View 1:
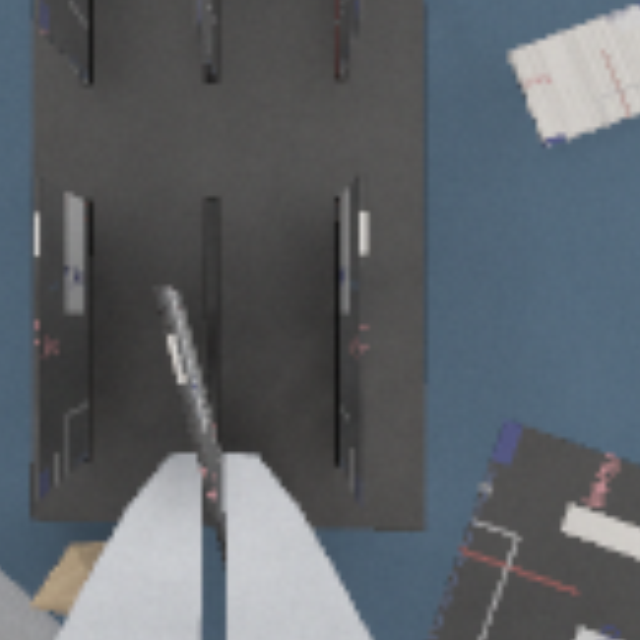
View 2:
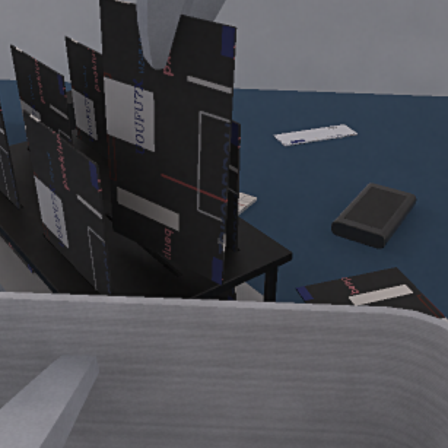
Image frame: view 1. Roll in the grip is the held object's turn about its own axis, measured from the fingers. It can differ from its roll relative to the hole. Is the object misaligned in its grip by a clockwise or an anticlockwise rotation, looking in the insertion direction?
Anticlockwise
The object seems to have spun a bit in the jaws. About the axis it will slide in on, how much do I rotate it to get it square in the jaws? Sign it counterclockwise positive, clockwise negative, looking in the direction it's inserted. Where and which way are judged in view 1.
-14°
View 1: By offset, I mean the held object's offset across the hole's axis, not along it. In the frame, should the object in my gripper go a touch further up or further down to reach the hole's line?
up
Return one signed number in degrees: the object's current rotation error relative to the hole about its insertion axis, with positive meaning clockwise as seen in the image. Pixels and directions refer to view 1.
-14
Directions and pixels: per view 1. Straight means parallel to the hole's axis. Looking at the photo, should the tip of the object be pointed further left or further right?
It should be pointed further right.
